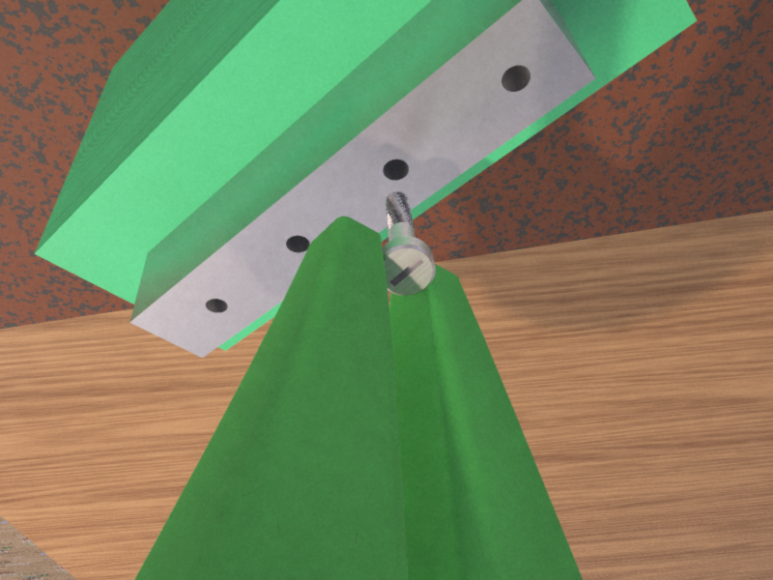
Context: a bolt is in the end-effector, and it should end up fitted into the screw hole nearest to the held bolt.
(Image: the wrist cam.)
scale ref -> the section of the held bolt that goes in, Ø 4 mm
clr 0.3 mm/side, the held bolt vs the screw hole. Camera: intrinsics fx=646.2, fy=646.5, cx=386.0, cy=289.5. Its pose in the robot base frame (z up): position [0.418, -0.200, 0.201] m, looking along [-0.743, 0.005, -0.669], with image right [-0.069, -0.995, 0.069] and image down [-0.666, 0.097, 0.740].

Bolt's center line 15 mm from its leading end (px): (402, 237)

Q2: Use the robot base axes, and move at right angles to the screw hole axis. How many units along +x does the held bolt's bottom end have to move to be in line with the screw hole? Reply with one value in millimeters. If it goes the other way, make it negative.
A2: 0.3
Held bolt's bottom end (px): (397, 201)

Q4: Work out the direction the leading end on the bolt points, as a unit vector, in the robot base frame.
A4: [-0.34, -0.01, -0.94]
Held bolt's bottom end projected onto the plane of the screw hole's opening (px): (393, 171)

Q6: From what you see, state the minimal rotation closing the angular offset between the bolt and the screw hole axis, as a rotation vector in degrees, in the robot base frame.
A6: [0, -20, 0]

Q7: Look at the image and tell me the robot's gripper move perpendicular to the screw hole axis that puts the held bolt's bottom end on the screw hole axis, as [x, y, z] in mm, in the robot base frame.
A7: [0.3, -0.5, 0.0]
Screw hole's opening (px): (395, 169)
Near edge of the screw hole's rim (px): (394, 159)

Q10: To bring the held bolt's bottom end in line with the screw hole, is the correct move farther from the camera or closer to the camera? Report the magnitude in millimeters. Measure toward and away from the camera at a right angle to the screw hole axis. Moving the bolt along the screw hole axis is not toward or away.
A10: 0.3 mm closer
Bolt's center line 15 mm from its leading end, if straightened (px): (405, 266)

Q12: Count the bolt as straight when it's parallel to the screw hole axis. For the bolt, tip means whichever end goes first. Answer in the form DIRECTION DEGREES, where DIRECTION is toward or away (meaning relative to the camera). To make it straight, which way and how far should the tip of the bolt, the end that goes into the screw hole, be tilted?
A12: toward 20
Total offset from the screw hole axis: 0.6 mm
